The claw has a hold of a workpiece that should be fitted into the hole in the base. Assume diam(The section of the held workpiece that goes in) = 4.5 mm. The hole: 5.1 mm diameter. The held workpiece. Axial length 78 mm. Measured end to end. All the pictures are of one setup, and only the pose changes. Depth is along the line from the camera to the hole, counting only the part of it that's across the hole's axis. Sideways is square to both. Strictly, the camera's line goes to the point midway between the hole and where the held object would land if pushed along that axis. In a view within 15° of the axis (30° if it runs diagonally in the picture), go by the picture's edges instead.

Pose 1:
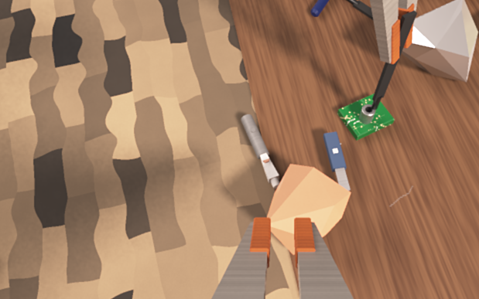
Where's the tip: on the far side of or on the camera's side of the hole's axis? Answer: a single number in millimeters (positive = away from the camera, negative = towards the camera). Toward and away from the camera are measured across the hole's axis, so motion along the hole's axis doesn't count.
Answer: 3
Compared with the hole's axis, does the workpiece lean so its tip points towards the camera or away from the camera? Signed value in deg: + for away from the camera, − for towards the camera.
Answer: 0

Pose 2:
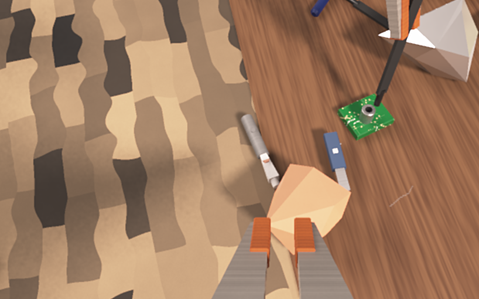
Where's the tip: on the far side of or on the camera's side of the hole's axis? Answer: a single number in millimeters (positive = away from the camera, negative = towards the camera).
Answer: 4
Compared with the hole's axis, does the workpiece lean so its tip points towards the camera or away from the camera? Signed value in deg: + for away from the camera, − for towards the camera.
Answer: -16

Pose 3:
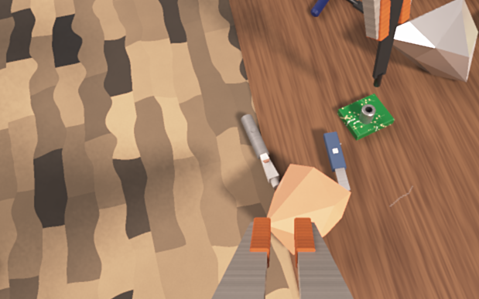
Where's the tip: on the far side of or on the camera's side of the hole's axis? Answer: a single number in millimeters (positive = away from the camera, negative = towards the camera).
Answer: -1
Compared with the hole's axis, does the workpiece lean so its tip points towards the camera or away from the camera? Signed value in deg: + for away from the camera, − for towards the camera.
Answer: 9

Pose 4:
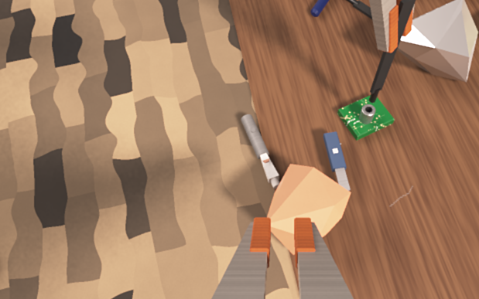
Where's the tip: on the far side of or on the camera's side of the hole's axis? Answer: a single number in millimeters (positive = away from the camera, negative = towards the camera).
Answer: 0
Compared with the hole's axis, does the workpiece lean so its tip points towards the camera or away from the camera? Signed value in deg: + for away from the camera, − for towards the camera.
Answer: 0
